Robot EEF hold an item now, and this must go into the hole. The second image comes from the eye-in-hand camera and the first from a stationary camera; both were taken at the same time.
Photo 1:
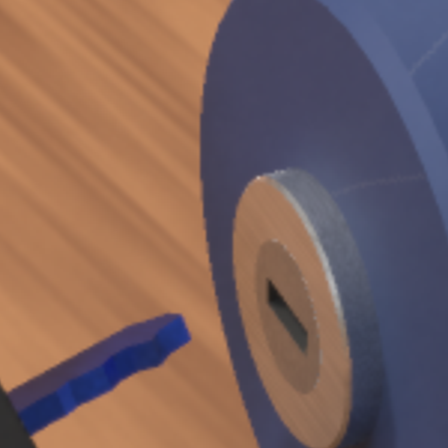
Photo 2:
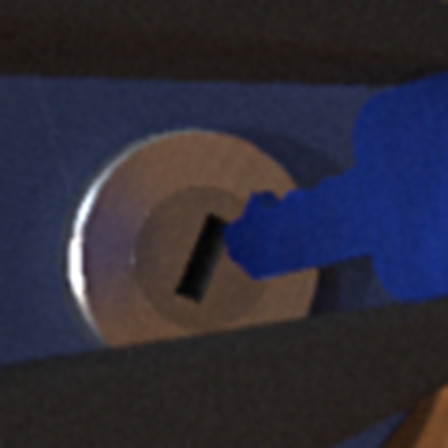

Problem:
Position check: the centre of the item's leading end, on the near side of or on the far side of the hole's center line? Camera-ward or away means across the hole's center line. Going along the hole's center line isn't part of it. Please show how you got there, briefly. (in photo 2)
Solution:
Photo 2: tip at (235,241), hole at (204,258)
Photo 1: tip at (180,326), hole at (287,317)
Let g be the gap along the axis, d the offset away from photo 2's camera, and s the offset downward in photo 2
s ≈ -1.4 mm
In photo 2 it looks 2.8 mm out along the axis: 0.45 g + 0.89 d + 0.01 s = 2.8
In photo 1 it looks 9.3 mm out along the axis: 0.94 g + 0.08 d + 0.33 s = 9.3
Solving: g = 10.6 mm, d = -2.2 mm
Answer: Near side

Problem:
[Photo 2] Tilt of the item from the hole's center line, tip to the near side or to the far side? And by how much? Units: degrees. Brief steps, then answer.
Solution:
Tip at (235,241)
20 mm back along its center line: (385,202)
If it were straight, that would be at (350,233)
The difference has a component of 40.2 px to the far side
At about 10.32 px/mm, that's 40.2 / 10.32 = 3.9 mm
Its back end leans asin(3.9 / 20) = 11° that way, so its tip points to the near side
Answer: 11 degrees to the near side

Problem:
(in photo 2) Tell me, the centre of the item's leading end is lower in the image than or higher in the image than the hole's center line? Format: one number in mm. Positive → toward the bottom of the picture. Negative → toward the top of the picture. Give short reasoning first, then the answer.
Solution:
Tip at (235,241), hole at (204,258)
Gap along the axis ≈ 10.5 mm
Pushed straight in, it lands at (182,245)
Its miss has a component of 14.4 px toward the top of the picture
Scale that way ≈ 10.28 px/mm
Offset = 14.4 / 10.28 = 1.4 mm
Answer: -1.4

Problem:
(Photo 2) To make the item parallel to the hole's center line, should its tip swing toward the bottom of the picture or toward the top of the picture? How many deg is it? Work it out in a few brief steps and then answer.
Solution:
Tip at (235,241)
20 mm back along its center line: (385,202)
If it were straight, that would be at (350,233)
The difference has a component of 29.4 px toward the top of the picture
At about 11.63 px/mm, that's 29.4 / 11.63 = 2.5 mm
Its back end leans asin(2.5 / 20) = 7° that way, so its tip points toward the bottom of the picture
Answer: 7 degrees up

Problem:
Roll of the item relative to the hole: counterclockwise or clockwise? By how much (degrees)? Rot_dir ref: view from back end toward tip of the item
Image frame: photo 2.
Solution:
30 degrees counterclockwise

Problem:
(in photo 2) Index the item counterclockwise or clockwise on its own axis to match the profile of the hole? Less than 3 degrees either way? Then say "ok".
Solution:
Clockwise
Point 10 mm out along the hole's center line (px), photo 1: (184,345)
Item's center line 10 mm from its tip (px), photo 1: (87,377)
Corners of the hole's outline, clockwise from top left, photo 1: (268,276), (308,331), (306,357), (267,302)
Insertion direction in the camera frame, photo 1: [0.94, -0.28, 0.20]
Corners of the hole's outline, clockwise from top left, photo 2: (207,211), (233,224), (200,304), (173,293)
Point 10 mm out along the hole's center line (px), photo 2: (255,255)
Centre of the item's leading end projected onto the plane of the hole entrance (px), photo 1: (289,296)

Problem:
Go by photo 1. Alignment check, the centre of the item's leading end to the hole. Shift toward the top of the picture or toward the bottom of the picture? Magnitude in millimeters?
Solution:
1.7 mm down

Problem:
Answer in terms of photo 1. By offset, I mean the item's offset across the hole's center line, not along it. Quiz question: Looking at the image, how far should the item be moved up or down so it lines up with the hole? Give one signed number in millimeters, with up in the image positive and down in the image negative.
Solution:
-1.7 mm
